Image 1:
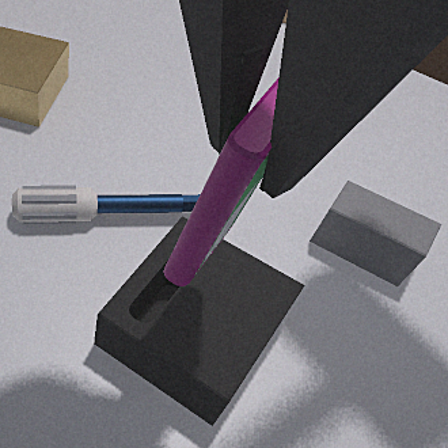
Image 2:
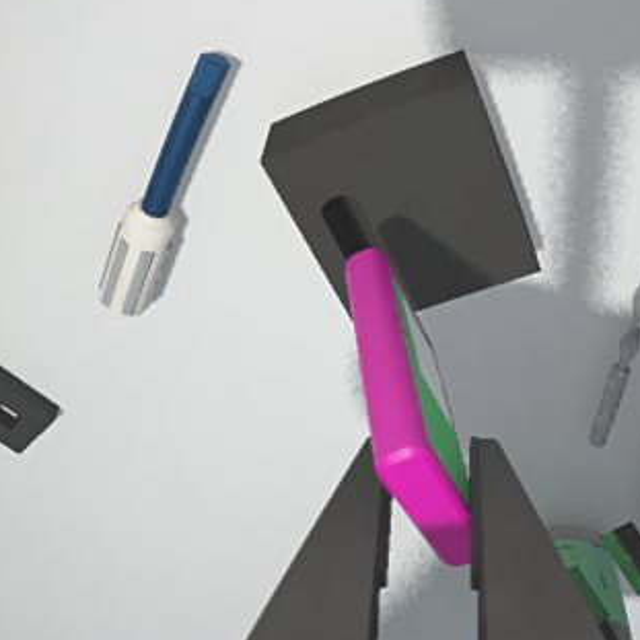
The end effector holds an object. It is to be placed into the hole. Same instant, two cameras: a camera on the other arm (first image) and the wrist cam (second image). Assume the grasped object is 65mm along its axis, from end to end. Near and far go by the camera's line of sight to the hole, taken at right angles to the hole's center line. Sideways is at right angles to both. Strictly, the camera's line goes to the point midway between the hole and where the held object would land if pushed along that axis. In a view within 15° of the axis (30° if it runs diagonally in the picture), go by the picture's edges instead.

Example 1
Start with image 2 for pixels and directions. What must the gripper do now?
Swing the object's rear end 5.9° left, pivoting on its tip. Shift the object 7 mm left and 4 mm to the far side. Then push it straight in.
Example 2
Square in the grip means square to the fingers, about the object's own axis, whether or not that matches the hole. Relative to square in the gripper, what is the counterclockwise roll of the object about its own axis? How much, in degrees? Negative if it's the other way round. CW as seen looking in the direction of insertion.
+22.7
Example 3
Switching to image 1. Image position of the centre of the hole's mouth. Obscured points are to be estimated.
(162, 286)
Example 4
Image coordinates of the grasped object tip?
(198, 247)
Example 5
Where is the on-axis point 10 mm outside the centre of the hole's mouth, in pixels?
(166, 272)
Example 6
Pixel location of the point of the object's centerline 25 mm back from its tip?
(222, 204)
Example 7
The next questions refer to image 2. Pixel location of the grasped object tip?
(390, 308)
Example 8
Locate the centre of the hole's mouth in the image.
(363, 252)
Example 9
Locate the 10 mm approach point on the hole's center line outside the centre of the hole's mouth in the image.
(362, 272)
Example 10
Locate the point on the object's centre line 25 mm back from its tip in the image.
(405, 374)
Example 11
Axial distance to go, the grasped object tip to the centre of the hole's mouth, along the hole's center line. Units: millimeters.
32 mm
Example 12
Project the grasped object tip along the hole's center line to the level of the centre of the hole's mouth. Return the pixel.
(388, 239)
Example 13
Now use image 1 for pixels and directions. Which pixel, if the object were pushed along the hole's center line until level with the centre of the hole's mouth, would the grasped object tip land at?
(181, 295)
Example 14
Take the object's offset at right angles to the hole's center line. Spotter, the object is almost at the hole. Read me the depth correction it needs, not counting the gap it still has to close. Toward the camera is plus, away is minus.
-1 mm
